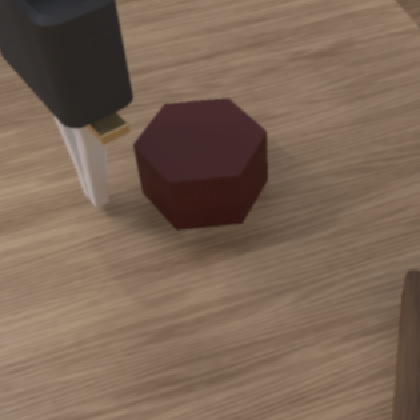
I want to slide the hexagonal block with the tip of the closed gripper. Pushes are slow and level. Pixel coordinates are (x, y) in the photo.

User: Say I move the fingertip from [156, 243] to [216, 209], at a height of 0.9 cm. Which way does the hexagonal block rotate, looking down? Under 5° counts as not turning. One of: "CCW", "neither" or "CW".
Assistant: CCW
